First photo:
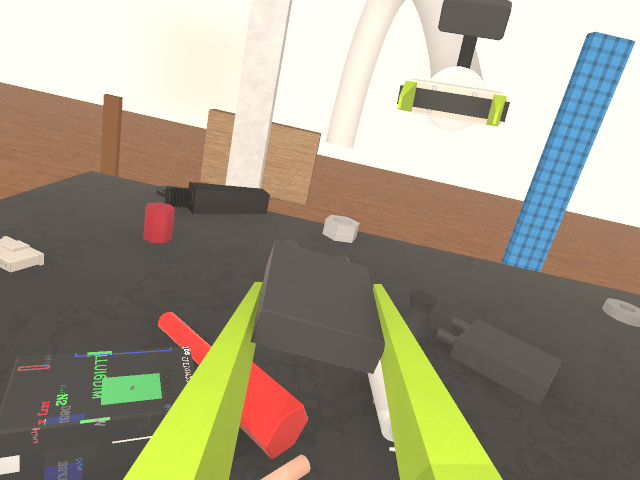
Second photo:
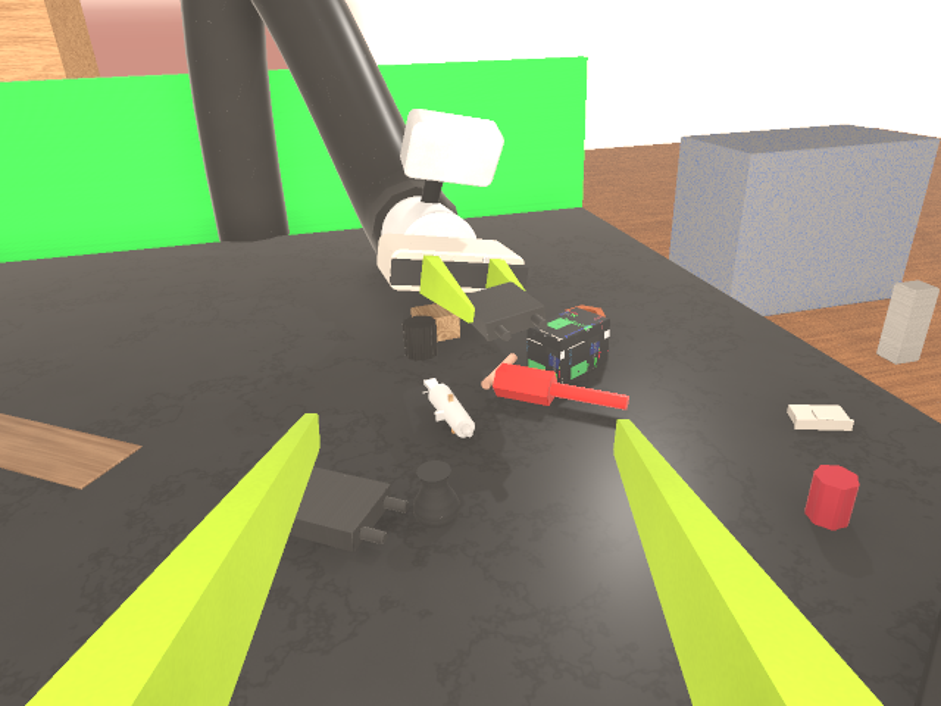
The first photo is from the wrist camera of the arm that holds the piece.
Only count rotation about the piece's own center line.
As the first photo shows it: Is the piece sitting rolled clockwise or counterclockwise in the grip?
Clockwise
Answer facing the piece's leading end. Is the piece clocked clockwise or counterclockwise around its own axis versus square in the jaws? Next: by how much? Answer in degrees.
Counterclockwise, 18°
